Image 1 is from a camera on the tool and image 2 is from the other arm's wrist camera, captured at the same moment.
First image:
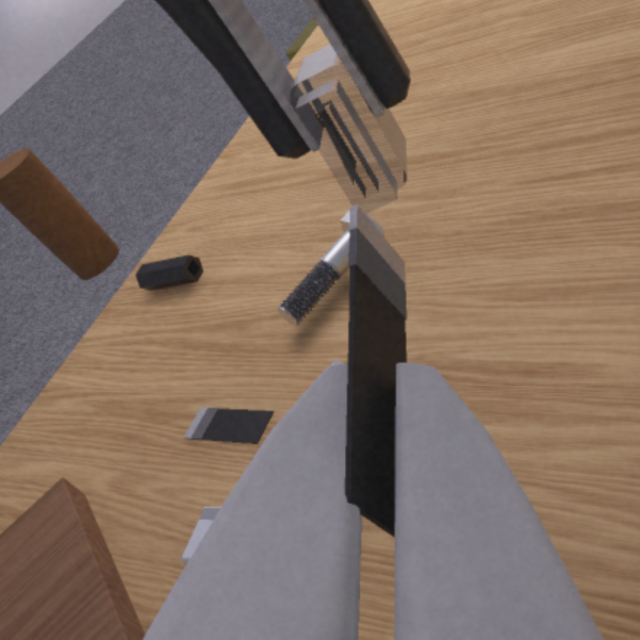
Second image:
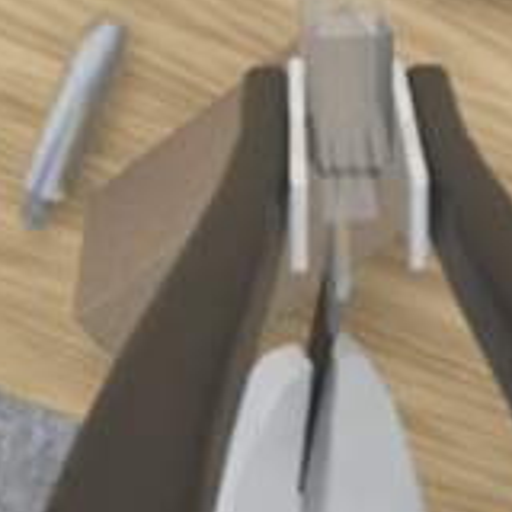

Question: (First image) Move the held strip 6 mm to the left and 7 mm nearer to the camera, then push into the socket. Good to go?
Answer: No. Swing the held strip's tail end 4° to the left and 20° nearer to the camera, pivoting on its leading end. Then make that move, and push it straight in.
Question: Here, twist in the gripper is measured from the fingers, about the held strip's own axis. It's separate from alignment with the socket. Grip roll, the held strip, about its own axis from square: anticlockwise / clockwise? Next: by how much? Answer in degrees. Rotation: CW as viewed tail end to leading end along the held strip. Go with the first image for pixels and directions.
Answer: Anticlockwise, 27°
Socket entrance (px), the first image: [347, 155]
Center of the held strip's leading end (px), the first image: [378, 235]
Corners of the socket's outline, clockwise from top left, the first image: [315, 116], [328, 109], [378, 193], [365, 199]
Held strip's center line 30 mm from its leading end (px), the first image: [380, 438]
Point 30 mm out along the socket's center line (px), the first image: [331, 260]
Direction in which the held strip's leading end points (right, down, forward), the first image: [-0.03, -0.73, 0.68]
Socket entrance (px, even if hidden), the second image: [343, 185]
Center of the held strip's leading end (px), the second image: [343, 235]
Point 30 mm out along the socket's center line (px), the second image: [344, 417]
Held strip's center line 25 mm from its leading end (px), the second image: [313, 376]
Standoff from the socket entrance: 10 mm
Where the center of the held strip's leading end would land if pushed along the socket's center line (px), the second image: [343, 156]
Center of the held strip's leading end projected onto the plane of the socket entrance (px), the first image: [380, 202]
